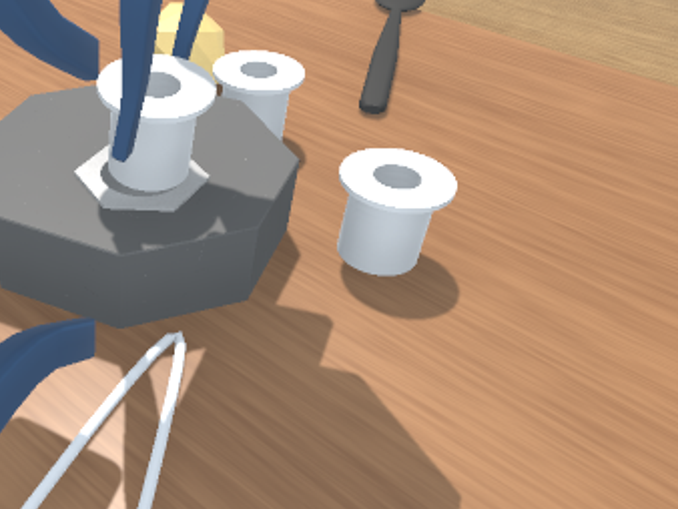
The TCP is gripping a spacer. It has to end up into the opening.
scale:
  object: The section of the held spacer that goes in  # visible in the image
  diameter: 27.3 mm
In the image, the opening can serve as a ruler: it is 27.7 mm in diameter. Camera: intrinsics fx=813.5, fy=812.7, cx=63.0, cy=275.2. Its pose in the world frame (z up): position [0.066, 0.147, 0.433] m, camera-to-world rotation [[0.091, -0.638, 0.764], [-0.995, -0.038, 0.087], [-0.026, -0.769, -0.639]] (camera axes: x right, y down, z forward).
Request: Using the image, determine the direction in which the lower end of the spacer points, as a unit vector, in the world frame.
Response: [0.09, 0.04, -1.00]
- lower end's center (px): (148, 165)
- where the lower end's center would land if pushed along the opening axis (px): (148, 171)
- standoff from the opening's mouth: 2.1 mm

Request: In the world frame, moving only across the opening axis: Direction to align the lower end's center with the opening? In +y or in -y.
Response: +y
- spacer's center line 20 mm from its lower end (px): (153, 115)

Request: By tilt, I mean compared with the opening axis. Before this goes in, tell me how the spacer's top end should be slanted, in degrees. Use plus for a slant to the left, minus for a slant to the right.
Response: +2.4°

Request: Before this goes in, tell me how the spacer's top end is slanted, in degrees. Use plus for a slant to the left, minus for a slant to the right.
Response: -2.4°
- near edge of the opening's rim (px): (140, 196)

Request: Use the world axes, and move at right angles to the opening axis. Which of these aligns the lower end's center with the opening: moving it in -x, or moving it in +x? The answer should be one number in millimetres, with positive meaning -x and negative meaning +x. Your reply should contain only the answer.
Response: +1.5

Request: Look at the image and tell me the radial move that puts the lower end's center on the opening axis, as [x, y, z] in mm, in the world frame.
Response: [-1.5, 2.3, 0.0]

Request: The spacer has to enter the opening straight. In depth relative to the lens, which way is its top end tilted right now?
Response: Toward the lens

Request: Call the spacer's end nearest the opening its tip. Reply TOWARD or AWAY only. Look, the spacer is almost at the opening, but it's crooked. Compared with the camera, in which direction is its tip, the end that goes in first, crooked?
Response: AWAY

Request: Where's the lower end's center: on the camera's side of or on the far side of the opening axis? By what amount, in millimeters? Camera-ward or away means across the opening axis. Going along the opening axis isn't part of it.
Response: 1.5 mm to the far side
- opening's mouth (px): (141, 173)
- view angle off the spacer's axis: 53.1 degrees
